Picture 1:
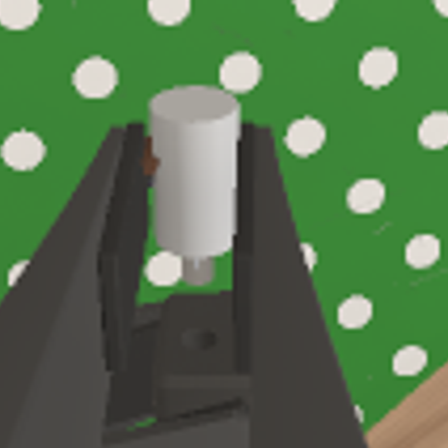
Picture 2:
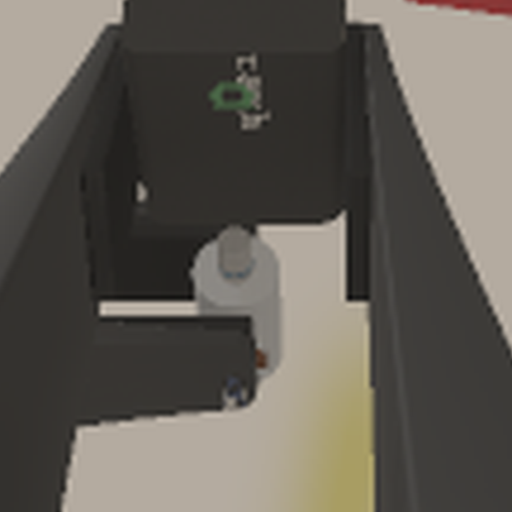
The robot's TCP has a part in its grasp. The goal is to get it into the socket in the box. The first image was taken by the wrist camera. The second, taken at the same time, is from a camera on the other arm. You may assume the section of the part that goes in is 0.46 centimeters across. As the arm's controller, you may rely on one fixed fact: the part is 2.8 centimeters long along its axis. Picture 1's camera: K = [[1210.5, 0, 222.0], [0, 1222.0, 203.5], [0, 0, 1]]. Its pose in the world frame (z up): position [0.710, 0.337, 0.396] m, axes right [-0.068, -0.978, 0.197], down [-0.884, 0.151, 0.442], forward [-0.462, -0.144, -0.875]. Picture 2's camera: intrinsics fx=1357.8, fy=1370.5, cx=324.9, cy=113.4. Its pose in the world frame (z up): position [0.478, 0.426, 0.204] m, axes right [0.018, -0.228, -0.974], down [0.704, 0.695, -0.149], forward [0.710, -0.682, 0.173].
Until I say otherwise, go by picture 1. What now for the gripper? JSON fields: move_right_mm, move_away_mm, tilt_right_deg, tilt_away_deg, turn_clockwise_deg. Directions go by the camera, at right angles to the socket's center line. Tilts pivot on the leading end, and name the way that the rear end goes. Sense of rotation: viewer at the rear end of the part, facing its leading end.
{"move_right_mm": 0.1, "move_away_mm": 0.2, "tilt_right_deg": 0, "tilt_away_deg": 0, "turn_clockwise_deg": 0}
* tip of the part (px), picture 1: (197, 277)
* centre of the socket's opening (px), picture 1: (199, 338)
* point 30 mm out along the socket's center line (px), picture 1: (195, 160)
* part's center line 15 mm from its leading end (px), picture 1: (195, 186)
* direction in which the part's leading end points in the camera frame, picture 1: [0.01, 0.88, 0.48]
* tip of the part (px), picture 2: (233, 240)
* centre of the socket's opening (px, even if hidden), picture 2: (231, 188)
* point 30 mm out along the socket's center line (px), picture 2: (241, 318)
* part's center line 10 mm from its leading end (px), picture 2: (237, 282)
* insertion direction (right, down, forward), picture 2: [0.00, -0.66, -0.75]
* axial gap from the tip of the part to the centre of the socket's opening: 11.0 mm
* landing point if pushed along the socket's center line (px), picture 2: (229, 188)
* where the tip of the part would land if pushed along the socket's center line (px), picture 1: (199, 339)
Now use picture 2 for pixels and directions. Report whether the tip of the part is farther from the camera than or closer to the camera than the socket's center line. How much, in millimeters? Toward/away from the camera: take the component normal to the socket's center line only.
0.0 mm
